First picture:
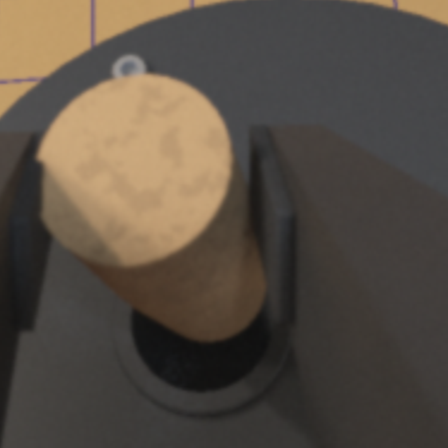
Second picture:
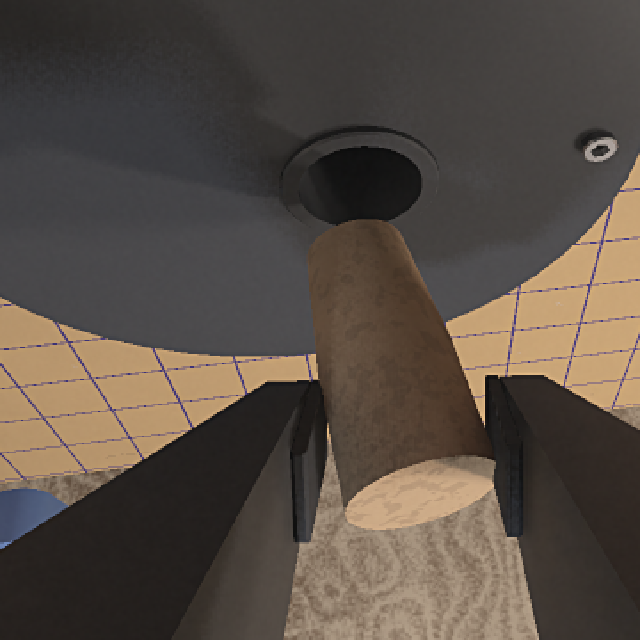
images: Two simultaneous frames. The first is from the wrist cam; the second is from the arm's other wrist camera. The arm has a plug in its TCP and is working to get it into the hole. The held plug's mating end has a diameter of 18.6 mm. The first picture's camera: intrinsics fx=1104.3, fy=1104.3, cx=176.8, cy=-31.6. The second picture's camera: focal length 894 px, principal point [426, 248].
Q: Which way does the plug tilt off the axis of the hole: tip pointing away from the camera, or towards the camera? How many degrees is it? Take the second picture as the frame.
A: 0°

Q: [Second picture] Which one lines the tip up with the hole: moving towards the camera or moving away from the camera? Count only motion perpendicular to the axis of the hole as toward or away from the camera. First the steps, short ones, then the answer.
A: The second picture: tip at [355, 251], hole at [360, 188]
The first picture: tip at [209, 282], hole at [201, 317]
Let g be the gap along the axis, d the offset away from the second picture's camera, and s the offset to the right in the second picture
s ≈ -1.9 mm
In the second picture it looks 9.0 mm out along the axis: 0.77 g + 0.64 d + 0.01 s = 9.0
In the first picture it looks 3.8 mm out along the axis: 0.29 g + 0.94 d + 0.16 s = 3.8
Solving: g = 10.9 mm, d = 1.0 mm
Answer: towards

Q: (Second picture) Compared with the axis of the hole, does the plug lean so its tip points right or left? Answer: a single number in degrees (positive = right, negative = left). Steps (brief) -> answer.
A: Tip at [355, 251]
30 mm back along its center line: [406, 433]
If it were straight, that would be at [374, 440]
The difference has a component of 33.2 px right
At about 7.88 px/mm, that's 33.2 / 7.88 = 4.2 mm
Its back end leans asin(4.2 / 30) = 8° that way, so its tip points left
Answer: -8
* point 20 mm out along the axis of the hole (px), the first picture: [190, 268]
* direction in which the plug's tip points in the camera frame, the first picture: [0.22, 0.53, 0.82]
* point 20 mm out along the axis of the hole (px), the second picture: [373, 298]
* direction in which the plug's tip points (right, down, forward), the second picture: [-0.27, -0.77, 0.57]
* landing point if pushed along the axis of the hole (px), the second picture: [349, 194]
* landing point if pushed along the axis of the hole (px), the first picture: [214, 308]

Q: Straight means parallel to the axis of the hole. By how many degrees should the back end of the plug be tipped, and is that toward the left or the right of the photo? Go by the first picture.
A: 8°, toward the right.

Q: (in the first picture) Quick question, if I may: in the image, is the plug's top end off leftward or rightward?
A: It is off 8° leftward.

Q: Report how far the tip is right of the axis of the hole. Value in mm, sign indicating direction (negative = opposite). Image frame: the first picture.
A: 2.0

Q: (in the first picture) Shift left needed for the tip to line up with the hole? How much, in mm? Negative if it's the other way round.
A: 2.0
